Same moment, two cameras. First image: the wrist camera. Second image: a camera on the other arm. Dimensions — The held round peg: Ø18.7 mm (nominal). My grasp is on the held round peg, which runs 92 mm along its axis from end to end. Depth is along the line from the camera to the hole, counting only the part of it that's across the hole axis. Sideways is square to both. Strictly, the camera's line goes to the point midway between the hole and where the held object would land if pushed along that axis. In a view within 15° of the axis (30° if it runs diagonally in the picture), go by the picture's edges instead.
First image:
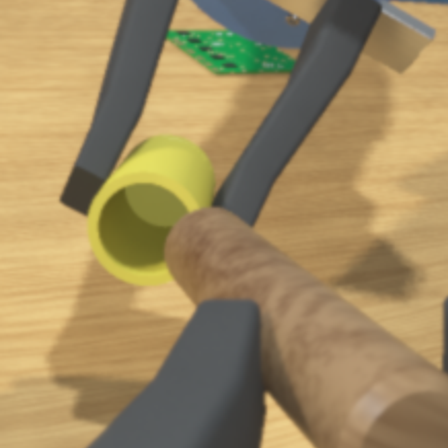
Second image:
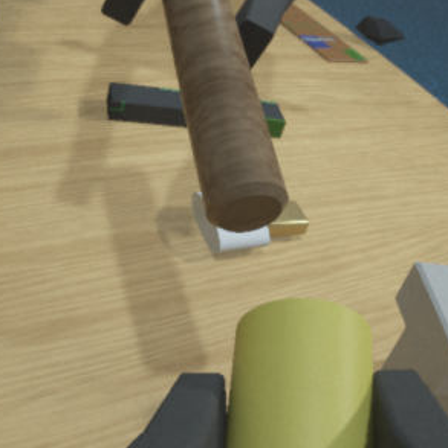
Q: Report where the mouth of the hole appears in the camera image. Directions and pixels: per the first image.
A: [145, 229]

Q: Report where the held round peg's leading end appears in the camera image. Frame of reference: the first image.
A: [205, 248]

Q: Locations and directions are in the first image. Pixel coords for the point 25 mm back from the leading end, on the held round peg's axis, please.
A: [242, 284]

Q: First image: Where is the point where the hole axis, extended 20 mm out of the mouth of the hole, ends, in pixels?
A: [133, 255]

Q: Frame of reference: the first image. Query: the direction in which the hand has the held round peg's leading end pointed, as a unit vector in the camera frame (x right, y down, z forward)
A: [-0.42, -0.16, 0.89]

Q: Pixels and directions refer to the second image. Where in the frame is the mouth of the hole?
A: [303, 336]

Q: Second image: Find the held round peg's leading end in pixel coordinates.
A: [249, 214]

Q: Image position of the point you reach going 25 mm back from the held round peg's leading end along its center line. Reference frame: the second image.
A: [227, 128]

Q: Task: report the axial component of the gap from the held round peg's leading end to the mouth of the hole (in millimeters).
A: 24.3

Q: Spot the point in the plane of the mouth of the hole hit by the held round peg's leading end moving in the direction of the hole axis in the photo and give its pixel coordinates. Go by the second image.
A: [239, 306]

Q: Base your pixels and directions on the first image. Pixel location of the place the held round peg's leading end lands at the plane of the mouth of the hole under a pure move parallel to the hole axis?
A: [212, 217]

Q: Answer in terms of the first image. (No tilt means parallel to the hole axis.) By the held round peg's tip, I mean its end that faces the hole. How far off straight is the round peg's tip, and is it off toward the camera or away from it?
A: 8°, away from the camera

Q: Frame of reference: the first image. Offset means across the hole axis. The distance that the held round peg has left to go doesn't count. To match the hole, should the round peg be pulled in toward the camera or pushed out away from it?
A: Pushed out

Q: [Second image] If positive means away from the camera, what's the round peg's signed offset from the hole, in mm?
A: -9.5 mm

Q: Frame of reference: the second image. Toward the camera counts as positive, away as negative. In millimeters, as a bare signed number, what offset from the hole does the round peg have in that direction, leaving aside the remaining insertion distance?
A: 9.5

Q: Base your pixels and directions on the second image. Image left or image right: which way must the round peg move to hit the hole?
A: Image right

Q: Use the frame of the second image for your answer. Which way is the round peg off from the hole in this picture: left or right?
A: left
